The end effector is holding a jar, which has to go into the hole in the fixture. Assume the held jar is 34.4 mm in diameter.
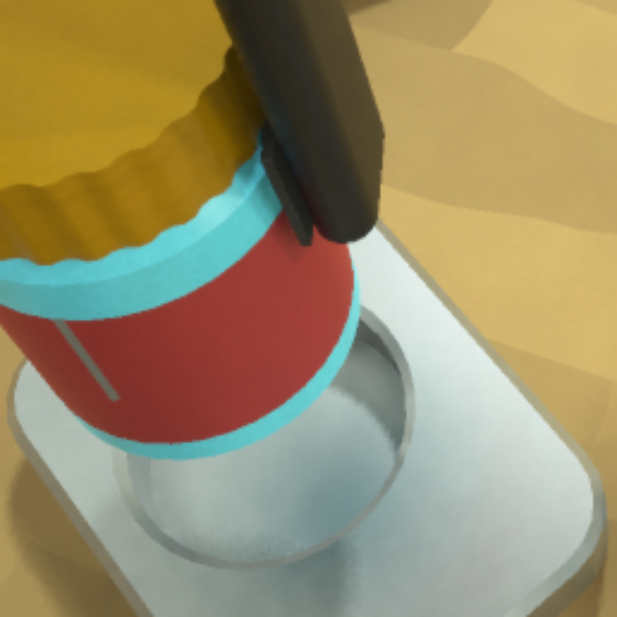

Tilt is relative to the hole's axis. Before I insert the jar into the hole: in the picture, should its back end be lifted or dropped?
Dropped
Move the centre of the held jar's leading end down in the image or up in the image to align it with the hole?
Down
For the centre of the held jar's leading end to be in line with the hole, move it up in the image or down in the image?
Down
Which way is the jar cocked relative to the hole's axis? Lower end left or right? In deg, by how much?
Right, 1 degree
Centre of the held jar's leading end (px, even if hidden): [213, 326]
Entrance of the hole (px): [265, 419]
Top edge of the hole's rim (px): [286, 292]
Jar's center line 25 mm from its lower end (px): [149, 212]
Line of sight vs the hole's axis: 23 degrees
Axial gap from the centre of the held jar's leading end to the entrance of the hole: 27.9 mm
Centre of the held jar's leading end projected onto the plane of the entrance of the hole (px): [267, 406]
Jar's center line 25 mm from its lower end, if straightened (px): [150, 233]
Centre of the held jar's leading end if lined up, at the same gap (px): [210, 340]
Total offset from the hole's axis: 1.8 mm
